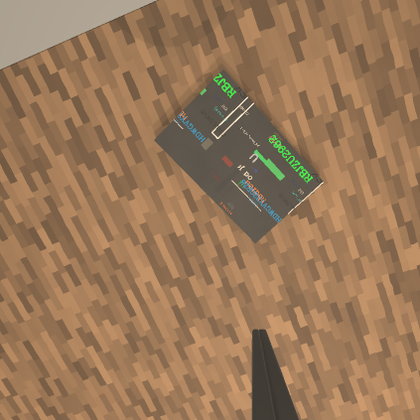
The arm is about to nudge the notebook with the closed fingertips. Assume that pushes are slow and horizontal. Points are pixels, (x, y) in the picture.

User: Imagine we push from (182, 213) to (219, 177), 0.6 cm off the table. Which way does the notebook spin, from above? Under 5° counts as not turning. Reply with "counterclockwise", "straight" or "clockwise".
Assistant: straight
